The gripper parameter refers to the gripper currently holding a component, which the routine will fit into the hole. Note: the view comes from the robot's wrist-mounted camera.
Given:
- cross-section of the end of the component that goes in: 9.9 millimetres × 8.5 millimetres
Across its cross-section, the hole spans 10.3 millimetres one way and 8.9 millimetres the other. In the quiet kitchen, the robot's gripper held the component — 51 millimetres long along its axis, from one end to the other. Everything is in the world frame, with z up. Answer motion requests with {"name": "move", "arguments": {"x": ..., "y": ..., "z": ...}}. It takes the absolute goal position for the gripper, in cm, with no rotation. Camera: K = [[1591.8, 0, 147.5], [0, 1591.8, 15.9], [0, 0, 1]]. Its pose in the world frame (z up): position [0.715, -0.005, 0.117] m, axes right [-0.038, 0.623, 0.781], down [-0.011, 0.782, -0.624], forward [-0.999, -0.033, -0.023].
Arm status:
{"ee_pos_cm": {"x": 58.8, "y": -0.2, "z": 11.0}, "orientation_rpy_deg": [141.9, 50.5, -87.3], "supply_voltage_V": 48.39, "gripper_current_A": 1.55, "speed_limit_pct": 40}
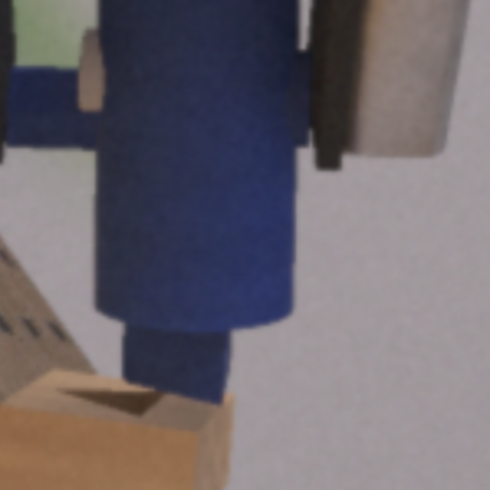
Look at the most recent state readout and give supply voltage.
48.39 V
